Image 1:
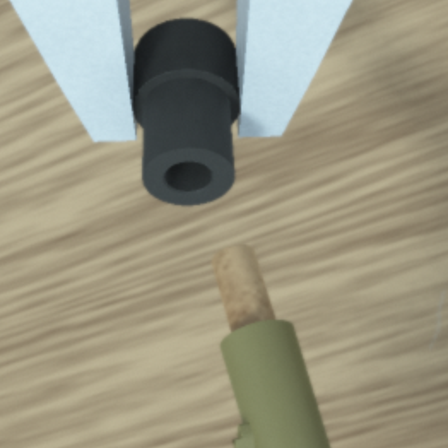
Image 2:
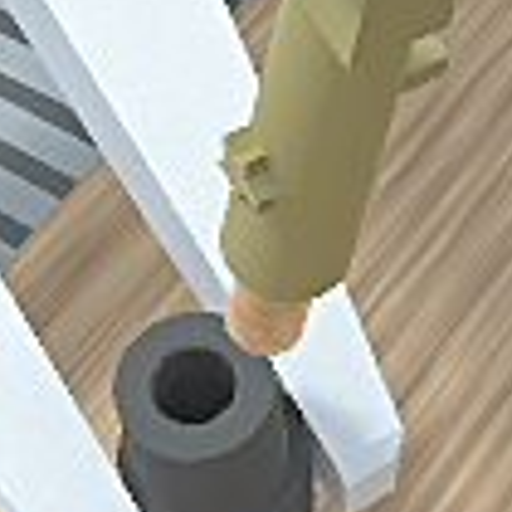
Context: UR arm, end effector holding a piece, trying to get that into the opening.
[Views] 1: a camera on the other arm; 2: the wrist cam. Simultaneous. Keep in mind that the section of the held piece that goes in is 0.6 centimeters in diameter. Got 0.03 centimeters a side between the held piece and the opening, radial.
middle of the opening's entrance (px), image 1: (188, 178)
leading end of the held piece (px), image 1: (232, 255)
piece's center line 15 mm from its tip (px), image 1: (263, 358)
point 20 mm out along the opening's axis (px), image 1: (192, 304)
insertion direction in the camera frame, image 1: [-0.02, -0.80, 0.60]
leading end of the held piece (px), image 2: (264, 322)
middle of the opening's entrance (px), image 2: (194, 384)
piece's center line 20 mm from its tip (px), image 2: (302, 185)
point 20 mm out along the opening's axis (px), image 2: (162, 268)
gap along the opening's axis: 11 mm
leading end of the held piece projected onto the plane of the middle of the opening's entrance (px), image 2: (276, 381)
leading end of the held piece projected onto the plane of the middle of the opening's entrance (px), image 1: (228, 192)
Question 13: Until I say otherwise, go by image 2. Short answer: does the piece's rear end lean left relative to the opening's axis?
no
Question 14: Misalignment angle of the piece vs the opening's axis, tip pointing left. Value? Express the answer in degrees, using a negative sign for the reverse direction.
13
